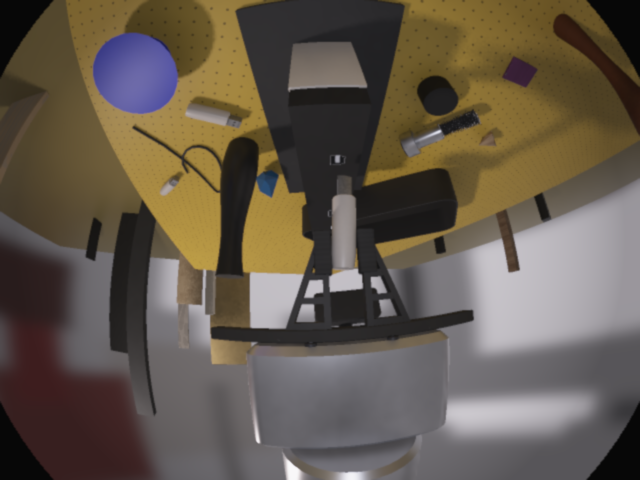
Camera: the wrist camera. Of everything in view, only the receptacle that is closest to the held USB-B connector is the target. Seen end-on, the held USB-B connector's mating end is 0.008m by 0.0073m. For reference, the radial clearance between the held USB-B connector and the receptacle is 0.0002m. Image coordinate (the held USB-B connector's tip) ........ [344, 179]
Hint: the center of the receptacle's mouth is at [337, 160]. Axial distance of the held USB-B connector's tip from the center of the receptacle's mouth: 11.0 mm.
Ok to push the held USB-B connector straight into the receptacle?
No. Tilt the held USB-B connector's back end 5 deg right, pivoting on its tip. Shift the held USB-B connector 2.3 mm left and 3.1 mm toward the camera. Then slide it straight in.
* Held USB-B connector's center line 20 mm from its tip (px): [344, 213]
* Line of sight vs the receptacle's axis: 53 deg
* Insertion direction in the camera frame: [-0.04, -0.96, 0.29]
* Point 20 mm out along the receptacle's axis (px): [340, 191]
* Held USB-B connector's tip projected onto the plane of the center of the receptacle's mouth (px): [342, 162]
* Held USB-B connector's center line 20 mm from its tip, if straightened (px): [347, 212]
